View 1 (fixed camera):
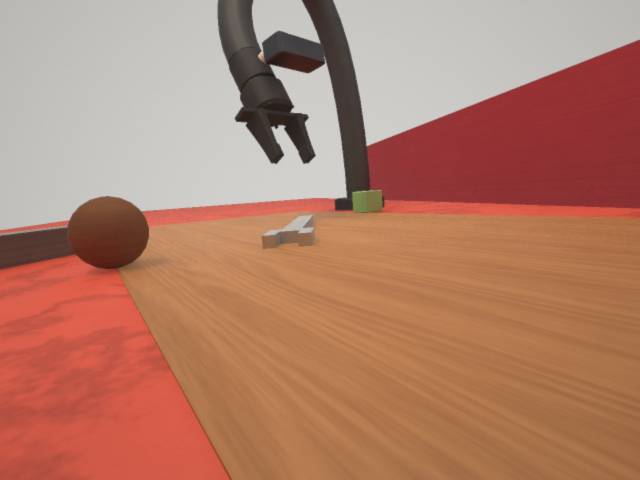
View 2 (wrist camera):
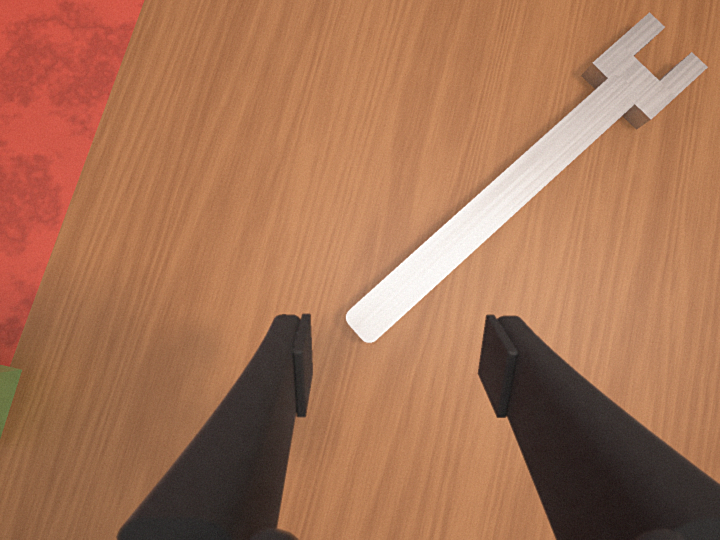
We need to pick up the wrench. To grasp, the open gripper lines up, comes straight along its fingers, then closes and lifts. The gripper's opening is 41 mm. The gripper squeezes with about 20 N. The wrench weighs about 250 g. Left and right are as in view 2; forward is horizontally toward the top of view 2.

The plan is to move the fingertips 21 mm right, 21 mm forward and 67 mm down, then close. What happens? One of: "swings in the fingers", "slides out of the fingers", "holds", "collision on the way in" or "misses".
collision on the way in

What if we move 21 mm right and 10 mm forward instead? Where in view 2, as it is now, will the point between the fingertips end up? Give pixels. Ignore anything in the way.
(482, 304)

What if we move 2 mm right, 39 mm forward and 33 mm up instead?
(423, 127)

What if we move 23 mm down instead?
(389, 340)

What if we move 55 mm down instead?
(382, 337)

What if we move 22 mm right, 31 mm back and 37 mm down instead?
(454, 437)

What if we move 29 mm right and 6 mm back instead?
(518, 369)

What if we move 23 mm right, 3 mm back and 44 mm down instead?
(450, 346)
